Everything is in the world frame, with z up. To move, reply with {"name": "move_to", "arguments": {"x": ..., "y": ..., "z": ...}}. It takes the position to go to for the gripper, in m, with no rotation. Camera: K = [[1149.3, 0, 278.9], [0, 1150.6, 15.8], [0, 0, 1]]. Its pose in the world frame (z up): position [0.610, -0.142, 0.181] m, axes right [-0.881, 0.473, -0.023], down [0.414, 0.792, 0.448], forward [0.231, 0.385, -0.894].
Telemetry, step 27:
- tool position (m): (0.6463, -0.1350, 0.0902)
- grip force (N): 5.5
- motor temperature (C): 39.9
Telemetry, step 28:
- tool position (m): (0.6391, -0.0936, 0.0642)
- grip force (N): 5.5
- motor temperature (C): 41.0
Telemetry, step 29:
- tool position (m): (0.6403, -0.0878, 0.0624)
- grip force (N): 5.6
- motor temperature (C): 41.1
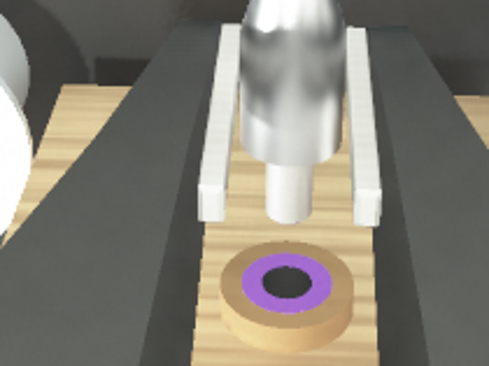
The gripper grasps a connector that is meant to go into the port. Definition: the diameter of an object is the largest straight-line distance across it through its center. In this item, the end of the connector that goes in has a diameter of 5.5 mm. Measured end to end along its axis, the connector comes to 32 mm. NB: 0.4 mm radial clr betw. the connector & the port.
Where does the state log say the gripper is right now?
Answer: (0.6403, -0.0878, 0.0624)
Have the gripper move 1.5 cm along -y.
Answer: {"name": "move_to", "arguments": {"x": 0.6403, "y": -0.1028, "z": 0.0624}}
